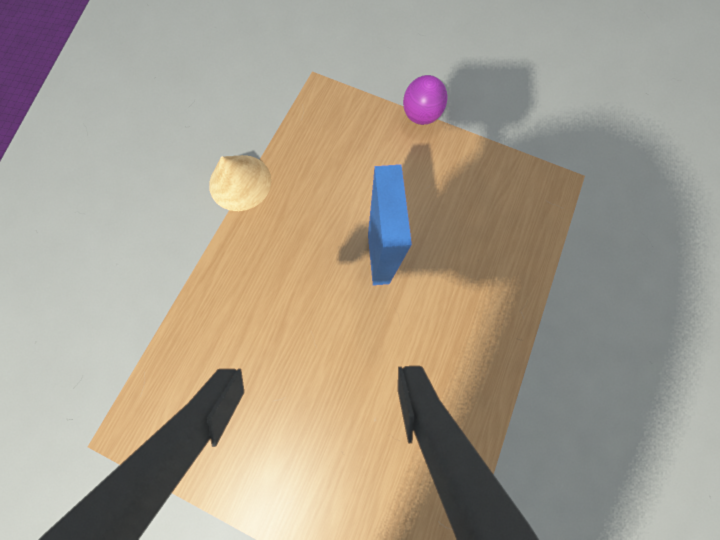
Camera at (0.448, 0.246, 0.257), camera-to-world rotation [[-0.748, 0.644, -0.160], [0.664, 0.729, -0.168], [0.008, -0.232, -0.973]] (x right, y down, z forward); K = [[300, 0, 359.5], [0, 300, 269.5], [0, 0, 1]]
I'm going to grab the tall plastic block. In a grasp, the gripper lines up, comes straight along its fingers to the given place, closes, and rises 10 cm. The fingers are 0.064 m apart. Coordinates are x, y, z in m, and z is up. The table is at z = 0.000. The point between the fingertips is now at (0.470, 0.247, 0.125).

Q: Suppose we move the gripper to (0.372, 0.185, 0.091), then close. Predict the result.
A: It's held firmly, and lifts cleanly.

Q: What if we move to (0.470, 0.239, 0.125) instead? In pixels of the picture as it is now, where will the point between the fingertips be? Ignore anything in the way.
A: (308, 364)

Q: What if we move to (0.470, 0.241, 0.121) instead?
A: (312, 367)
